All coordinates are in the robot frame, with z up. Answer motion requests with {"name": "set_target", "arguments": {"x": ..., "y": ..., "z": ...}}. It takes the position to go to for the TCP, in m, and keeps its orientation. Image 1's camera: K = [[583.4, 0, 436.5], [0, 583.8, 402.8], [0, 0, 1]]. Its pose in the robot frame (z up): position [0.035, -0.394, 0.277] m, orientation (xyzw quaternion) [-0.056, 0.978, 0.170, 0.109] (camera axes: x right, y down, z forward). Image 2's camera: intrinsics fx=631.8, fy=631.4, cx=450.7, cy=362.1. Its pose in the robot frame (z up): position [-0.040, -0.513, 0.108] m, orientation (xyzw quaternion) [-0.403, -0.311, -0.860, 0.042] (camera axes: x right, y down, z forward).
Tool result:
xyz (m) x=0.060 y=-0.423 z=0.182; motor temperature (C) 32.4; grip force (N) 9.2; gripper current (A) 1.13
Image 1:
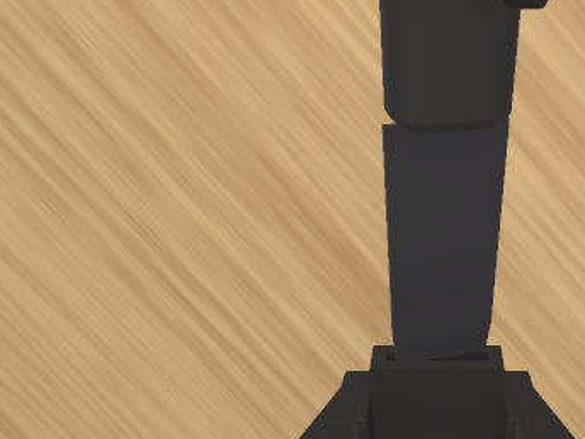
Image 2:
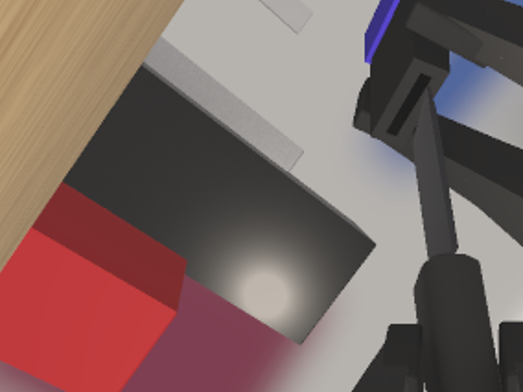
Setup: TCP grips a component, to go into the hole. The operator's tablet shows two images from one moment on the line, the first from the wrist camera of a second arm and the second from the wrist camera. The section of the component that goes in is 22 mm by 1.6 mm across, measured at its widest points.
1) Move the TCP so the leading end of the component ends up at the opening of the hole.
{"name": "set_target", "arguments": {"x": 0.062, "y": -0.422, "z": 0.178}}
